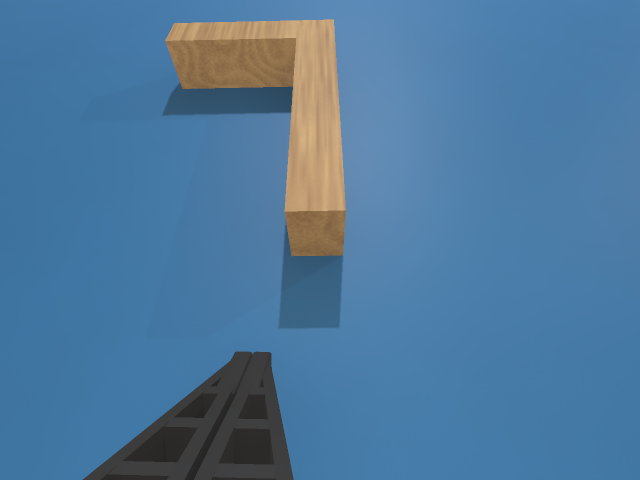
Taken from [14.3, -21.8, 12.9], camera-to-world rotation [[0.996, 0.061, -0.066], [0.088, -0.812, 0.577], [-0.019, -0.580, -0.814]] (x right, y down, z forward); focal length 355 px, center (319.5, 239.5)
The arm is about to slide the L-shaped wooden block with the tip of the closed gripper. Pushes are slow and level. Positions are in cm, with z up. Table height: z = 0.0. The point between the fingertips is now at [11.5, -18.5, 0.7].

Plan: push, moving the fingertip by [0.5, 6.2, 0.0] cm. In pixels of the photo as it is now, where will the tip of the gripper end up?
[293, 221]

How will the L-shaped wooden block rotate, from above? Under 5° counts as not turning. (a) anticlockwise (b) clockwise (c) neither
c
